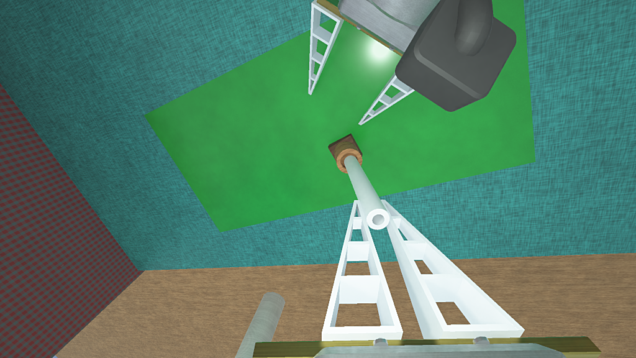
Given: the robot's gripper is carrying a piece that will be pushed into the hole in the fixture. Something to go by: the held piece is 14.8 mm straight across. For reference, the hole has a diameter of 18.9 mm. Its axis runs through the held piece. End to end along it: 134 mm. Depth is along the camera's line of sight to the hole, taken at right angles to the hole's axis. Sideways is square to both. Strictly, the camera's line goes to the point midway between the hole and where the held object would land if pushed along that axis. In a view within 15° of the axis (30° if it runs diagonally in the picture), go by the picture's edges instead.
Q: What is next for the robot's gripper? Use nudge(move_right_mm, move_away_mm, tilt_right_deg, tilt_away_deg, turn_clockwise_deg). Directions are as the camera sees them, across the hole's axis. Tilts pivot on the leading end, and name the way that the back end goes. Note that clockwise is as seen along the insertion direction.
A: nudge(-1.0, 0.6, 0, 0, 0)

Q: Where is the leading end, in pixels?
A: (350, 161)

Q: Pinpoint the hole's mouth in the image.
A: (349, 161)

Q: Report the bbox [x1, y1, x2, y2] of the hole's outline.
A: [341, 153, 357, 169]

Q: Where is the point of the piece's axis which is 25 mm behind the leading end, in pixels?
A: (353, 168)

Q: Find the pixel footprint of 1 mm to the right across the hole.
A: 0.9

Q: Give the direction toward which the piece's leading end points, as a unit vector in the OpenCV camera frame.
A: [-0.01, -0.33, 0.94]

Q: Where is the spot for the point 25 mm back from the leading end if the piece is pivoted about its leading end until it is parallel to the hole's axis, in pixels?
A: (353, 168)

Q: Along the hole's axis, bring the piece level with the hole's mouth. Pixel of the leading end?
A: (350, 160)
